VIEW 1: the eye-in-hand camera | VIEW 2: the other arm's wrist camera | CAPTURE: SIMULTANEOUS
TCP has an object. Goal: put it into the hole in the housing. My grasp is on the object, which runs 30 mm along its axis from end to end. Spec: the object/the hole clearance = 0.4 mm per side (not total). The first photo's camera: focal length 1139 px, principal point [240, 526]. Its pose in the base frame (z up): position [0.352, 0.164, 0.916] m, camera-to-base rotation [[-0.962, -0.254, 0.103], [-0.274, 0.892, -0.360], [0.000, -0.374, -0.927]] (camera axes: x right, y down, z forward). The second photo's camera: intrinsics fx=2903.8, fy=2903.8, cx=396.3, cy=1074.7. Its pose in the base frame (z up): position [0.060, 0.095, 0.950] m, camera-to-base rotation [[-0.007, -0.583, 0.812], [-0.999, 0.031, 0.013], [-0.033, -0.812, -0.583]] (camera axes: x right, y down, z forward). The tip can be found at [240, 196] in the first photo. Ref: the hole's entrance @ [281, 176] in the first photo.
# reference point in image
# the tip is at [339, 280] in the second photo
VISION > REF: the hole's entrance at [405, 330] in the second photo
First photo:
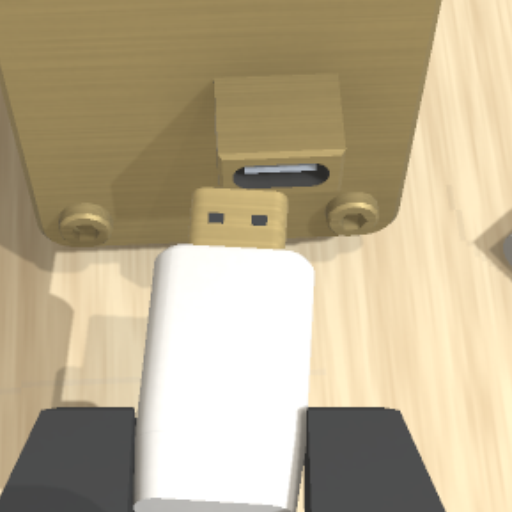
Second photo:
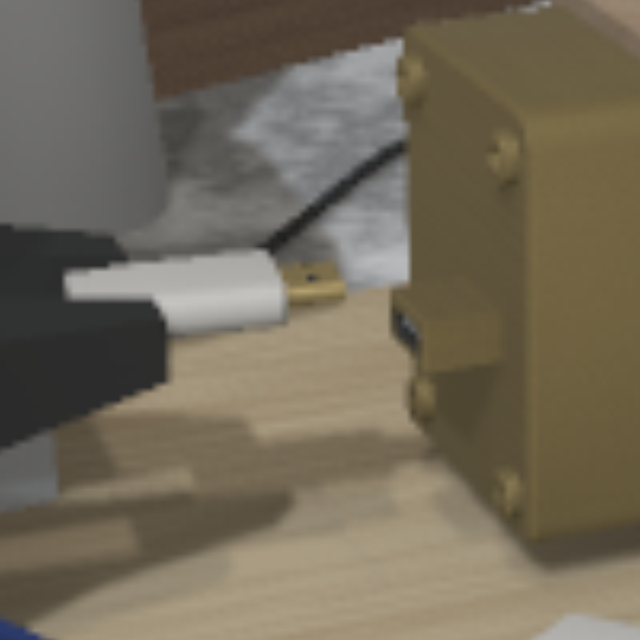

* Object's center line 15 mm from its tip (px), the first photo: [228, 347]
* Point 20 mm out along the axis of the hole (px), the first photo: [295, 365]
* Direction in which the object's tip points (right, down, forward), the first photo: [0.07, -0.92, 0.38]
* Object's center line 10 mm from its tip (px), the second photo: [249, 290]
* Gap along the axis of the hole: 6.1 mm
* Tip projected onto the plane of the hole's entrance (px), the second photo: [392, 272]
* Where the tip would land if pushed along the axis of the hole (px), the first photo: [236, 139]

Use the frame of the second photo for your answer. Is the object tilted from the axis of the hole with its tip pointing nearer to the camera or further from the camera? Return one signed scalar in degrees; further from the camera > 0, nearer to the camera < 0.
-6

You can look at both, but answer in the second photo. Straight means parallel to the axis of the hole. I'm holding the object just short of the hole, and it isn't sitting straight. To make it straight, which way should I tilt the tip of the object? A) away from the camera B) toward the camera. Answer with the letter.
A

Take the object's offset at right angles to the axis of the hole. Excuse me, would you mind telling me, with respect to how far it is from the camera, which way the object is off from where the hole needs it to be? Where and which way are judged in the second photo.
Too far from the camera

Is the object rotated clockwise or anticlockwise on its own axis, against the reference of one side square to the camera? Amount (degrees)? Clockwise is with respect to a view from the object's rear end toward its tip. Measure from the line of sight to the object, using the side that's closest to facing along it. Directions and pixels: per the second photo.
Can't tell exactly from this view: probably between 28° clockwise and 11° anticlockwise. A closer look or another angle would help.
